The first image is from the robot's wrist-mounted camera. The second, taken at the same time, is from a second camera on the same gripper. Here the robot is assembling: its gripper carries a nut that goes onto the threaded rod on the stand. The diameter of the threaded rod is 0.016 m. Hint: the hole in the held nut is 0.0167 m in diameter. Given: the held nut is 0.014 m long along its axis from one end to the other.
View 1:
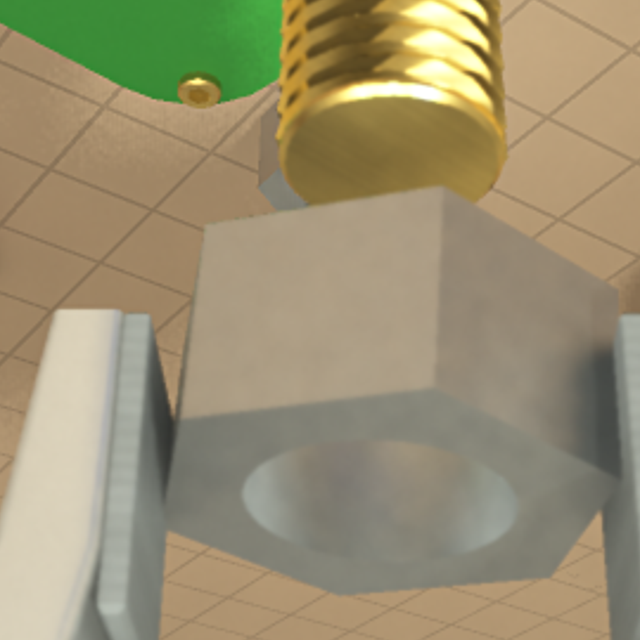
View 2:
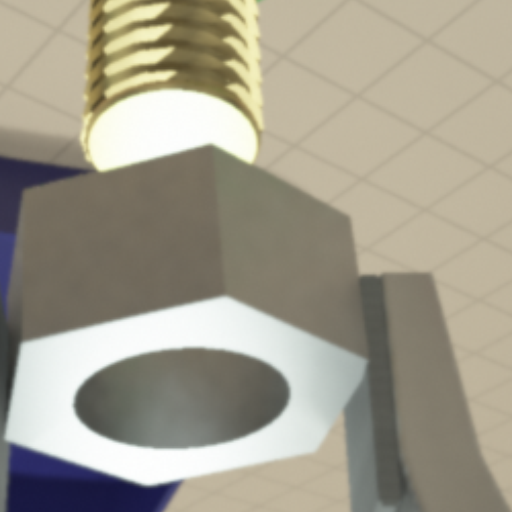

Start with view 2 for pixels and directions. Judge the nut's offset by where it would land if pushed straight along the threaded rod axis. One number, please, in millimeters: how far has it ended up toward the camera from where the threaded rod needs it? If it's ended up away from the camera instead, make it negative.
+1 mm

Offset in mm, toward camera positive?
1 mm

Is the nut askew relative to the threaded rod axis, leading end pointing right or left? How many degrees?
Left, 3°

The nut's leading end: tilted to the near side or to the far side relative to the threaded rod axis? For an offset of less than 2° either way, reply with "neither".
neither
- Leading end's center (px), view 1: (391, 316)
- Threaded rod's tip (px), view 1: (391, 164)
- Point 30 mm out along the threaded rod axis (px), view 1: (393, 567)
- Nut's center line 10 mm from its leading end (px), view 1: (383, 452)
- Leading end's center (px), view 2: (172, 255)
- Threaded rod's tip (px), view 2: (172, 147)
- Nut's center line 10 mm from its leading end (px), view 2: (179, 361)
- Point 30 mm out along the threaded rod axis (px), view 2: (172, 462)
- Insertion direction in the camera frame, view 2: [0.00, -0.87, 0.50]
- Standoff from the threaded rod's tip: 12 mm
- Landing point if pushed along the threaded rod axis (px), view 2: (172, 141)
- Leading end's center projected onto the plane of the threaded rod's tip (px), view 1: (391, 171)
